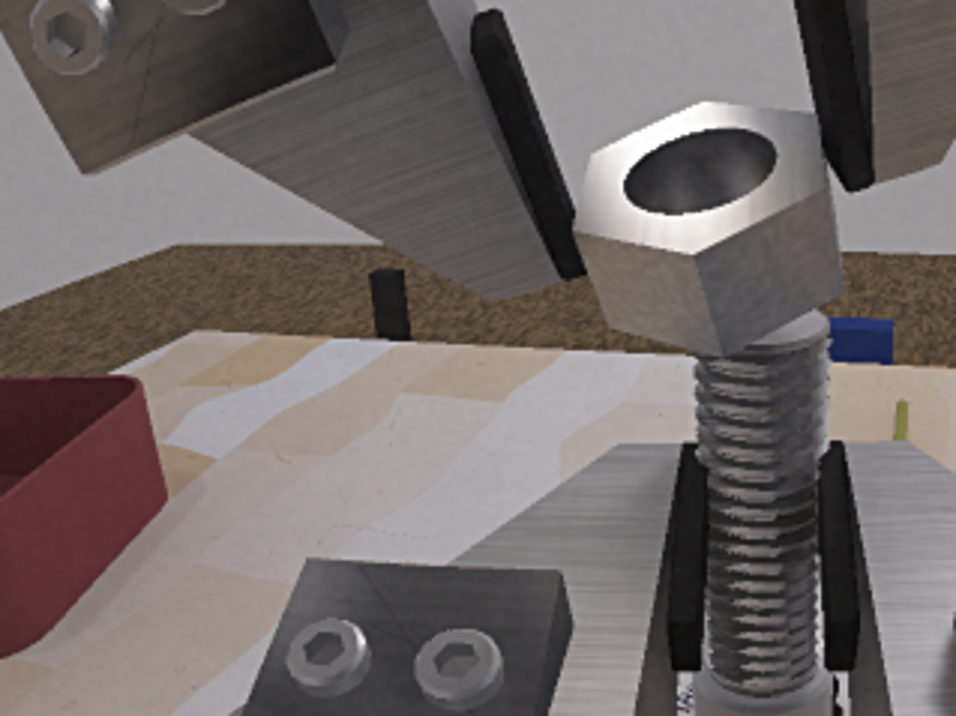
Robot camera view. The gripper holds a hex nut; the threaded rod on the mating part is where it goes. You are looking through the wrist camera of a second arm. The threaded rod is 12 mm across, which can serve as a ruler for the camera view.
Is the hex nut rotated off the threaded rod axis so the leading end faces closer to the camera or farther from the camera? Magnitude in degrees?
20.9° farther
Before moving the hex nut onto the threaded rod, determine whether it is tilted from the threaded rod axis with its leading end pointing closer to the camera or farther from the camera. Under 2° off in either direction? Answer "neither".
farther
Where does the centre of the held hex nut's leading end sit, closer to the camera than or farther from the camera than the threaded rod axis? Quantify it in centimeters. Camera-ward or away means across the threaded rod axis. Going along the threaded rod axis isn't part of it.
0.2 cm farther
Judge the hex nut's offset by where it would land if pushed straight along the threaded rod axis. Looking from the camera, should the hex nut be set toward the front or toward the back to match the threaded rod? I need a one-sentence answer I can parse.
It should be set toward the front.
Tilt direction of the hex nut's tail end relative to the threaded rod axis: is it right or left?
left
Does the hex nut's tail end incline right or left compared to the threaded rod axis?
left
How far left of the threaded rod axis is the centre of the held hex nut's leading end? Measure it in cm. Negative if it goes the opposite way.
0.3
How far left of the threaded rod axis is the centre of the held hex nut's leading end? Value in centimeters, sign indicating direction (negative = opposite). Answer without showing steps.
0.3
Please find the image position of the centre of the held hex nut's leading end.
[727, 269]
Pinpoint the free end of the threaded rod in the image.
[760, 320]
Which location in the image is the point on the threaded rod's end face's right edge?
[829, 319]
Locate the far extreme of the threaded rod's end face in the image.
[759, 298]
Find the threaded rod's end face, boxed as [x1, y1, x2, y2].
[692, 298, 829, 346]
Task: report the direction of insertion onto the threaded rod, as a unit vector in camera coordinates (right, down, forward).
[0.04, 0.93, 0.36]
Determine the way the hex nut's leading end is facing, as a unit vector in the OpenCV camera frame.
[0.23, 0.73, 0.64]
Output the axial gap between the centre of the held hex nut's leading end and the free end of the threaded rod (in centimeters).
0.4
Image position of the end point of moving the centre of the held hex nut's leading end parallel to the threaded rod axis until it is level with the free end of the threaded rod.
[728, 314]
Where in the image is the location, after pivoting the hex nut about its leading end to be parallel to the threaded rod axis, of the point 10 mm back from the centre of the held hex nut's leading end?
[723, 152]
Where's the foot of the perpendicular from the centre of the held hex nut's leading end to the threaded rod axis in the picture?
[760, 275]
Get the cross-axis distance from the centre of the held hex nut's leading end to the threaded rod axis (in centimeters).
0.3
